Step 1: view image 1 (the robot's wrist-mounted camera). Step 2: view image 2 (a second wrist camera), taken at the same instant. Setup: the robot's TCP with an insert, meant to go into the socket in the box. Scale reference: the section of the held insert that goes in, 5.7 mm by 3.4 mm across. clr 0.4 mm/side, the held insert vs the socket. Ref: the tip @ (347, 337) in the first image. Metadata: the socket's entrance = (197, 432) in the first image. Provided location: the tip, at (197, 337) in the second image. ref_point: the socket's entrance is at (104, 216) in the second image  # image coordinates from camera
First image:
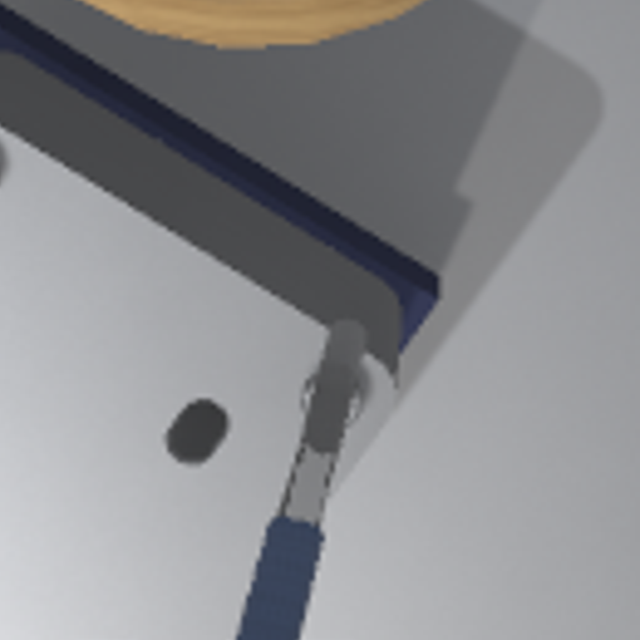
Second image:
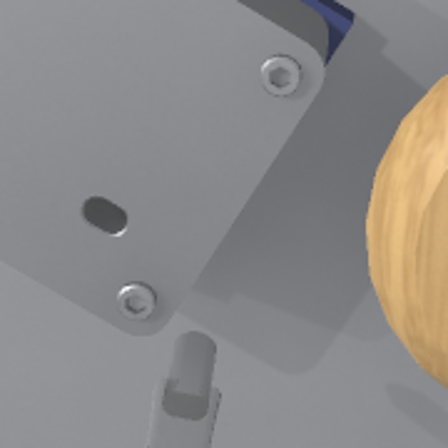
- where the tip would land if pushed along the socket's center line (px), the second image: (203, 311)
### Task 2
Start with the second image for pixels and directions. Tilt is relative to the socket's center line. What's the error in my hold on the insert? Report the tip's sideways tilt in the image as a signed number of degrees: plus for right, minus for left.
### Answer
-2°
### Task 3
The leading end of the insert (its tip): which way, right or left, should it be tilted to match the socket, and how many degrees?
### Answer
Right, 2°
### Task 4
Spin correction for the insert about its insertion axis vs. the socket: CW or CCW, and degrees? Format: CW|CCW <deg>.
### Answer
CW 20
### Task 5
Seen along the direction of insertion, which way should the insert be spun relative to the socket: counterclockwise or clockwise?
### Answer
It should be spun clockwise.
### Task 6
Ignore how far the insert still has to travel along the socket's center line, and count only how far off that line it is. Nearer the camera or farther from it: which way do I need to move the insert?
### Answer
Nearer the camera.
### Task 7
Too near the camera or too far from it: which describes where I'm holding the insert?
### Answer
Too far from it.
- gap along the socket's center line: 8 mm
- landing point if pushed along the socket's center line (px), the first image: (352, 303)
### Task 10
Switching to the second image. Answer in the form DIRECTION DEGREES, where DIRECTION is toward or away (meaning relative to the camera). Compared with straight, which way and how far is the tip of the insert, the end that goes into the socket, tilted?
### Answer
away 3
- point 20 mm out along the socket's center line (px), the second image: (75, 277)
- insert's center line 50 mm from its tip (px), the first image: (283, 583)
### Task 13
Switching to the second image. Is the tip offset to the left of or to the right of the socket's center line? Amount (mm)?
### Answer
right, 17 mm
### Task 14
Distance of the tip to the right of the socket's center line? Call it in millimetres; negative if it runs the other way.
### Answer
17
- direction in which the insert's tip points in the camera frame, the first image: [0.14, -0.25, 0.96]
